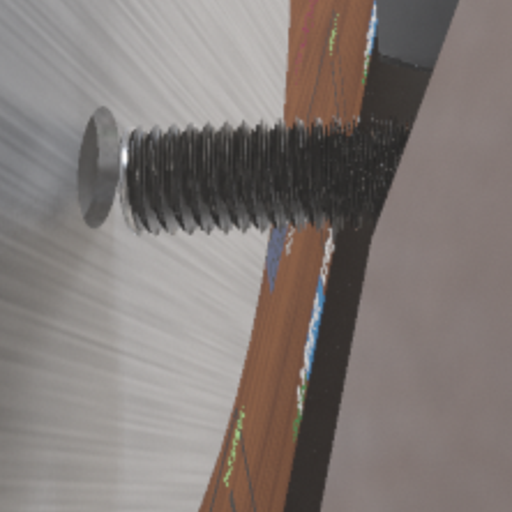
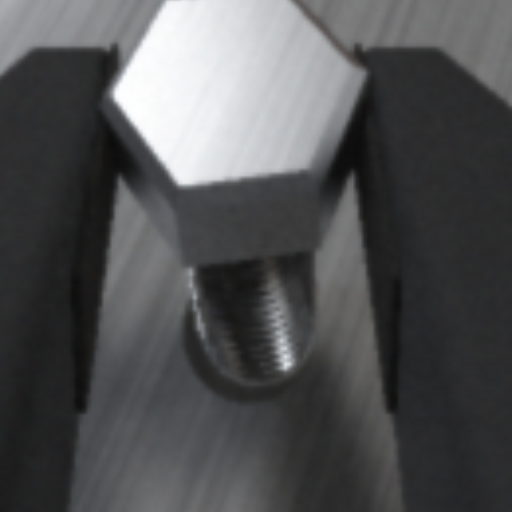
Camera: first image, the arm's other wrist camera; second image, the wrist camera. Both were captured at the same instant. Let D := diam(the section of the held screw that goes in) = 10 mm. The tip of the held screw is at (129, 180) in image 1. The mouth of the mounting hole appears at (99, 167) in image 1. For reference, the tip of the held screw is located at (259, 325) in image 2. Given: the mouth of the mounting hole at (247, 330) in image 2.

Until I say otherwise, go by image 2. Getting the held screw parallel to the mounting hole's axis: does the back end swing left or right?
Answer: right
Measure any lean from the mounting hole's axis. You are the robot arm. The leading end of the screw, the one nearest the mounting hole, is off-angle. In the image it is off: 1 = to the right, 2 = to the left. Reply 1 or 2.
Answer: 1
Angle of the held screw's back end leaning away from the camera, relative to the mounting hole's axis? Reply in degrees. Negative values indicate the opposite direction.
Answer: 5
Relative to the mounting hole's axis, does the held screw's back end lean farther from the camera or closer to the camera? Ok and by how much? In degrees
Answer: 5 deg farther
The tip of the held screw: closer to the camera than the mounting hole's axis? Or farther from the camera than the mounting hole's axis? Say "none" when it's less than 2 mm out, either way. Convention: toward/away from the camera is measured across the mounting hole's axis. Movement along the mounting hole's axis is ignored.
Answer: none
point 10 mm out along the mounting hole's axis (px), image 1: (203, 178)
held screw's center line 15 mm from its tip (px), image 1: (296, 174)
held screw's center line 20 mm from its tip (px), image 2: (246, 205)
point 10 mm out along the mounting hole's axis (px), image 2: (255, 291)
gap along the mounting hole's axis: 3.2 mm
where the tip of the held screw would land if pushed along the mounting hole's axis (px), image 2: (256, 337)
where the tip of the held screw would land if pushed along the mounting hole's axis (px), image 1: (97, 176)
